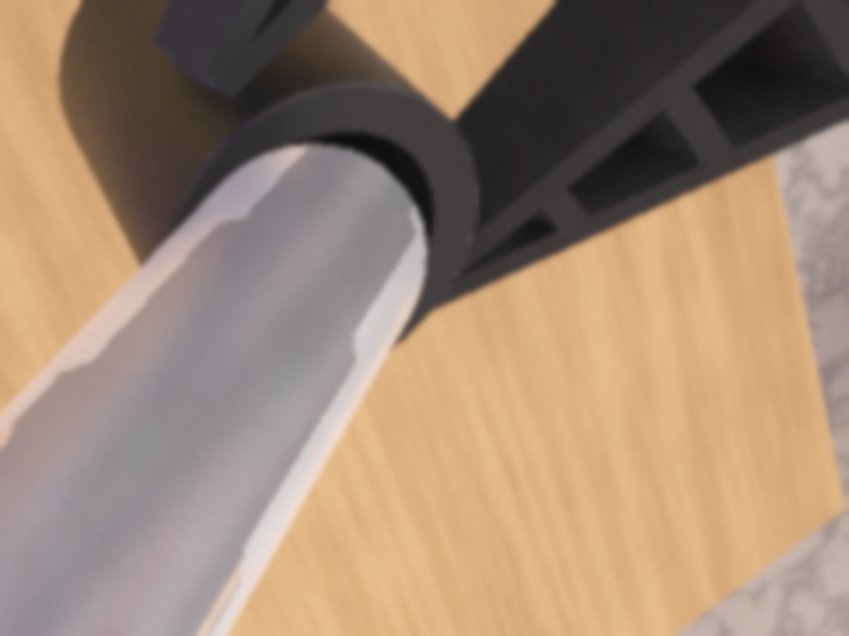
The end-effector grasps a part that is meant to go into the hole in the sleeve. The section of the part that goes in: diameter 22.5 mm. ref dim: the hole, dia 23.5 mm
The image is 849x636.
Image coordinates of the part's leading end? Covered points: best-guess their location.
(302, 265)

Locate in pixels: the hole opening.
(317, 249)

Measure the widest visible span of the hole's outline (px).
257

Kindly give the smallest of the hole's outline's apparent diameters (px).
194

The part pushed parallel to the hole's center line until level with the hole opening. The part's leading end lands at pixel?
(271, 222)

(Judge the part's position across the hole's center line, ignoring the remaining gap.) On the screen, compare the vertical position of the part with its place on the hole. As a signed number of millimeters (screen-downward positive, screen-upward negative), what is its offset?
-2.7 mm

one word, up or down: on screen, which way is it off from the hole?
up

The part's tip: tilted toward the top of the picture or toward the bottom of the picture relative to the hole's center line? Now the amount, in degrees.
1 degree down

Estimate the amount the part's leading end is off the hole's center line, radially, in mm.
6.1
